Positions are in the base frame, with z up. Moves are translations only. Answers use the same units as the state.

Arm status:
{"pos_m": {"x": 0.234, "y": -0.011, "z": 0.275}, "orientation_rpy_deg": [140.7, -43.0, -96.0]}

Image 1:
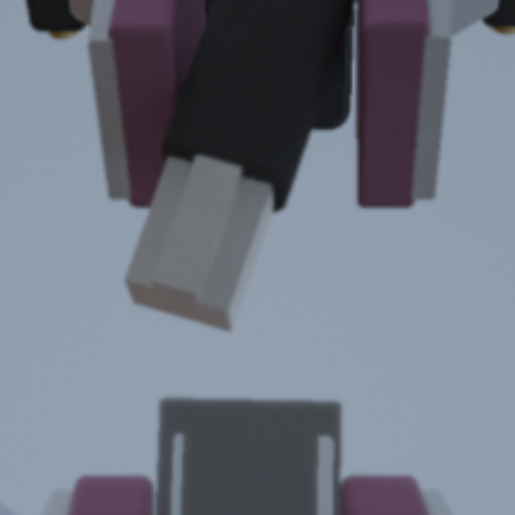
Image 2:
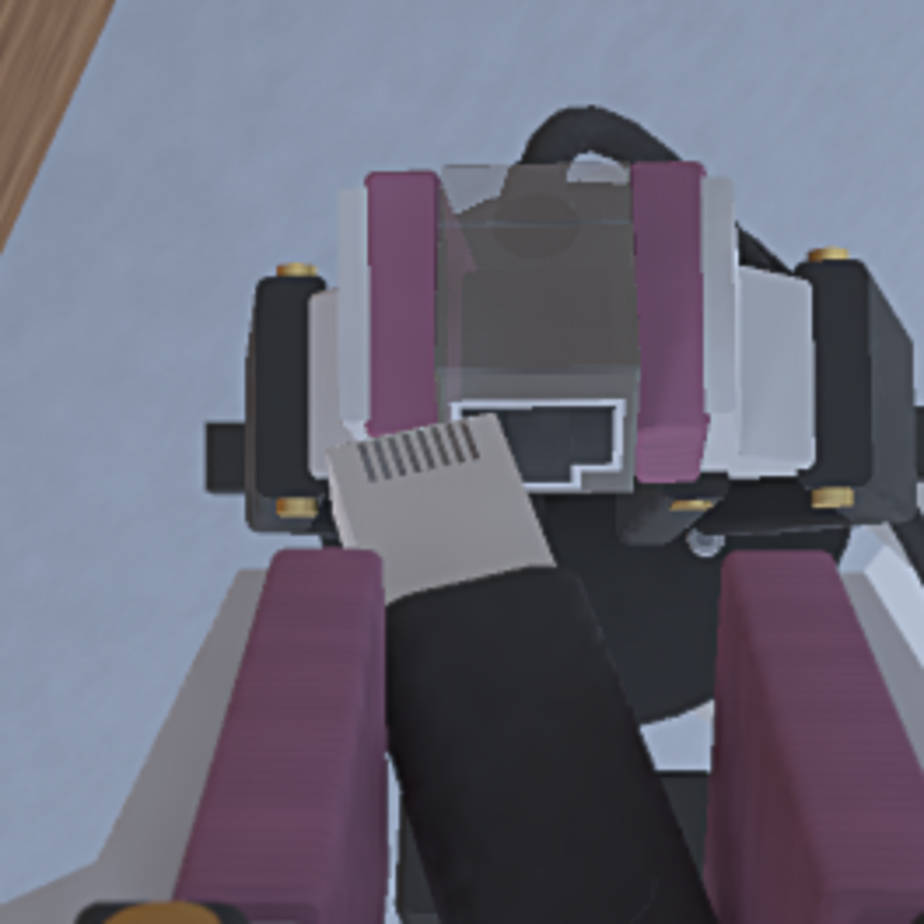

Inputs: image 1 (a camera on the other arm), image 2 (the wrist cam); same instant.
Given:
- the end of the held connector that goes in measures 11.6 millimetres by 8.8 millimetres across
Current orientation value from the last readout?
[140.7, -43.0, -96.0]
